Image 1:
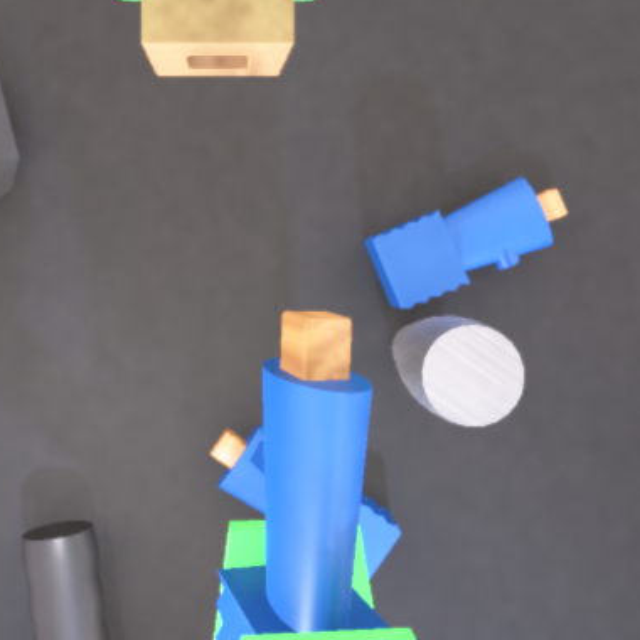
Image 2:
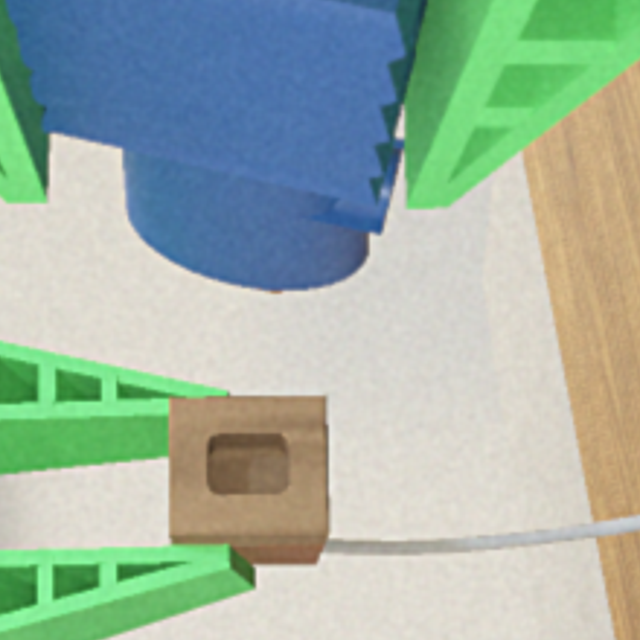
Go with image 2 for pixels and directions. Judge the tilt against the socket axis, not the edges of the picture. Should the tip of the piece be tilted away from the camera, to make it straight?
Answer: No
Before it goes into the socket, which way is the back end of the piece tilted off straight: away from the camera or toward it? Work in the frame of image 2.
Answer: The back end is tilted 2° toward the camera.
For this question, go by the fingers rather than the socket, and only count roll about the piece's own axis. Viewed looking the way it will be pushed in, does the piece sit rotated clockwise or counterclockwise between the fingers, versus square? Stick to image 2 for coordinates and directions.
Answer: clockwise
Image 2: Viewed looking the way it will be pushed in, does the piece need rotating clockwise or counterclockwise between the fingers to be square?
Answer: counterclockwise
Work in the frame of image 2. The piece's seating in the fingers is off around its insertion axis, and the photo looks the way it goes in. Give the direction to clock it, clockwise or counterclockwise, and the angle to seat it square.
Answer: counterclockwise, 14°
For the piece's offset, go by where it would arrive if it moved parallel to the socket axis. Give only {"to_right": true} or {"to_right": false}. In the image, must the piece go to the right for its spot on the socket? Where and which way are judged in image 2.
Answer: {"to_right": true}
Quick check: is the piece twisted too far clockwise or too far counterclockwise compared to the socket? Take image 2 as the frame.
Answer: clockwise
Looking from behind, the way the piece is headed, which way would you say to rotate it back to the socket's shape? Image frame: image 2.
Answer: Counterclockwise.
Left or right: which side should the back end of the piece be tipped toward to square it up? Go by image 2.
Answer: Right
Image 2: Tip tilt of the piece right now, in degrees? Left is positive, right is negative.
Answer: -2°
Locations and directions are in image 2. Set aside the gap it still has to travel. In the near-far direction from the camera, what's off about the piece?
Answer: It's too far from the camera.
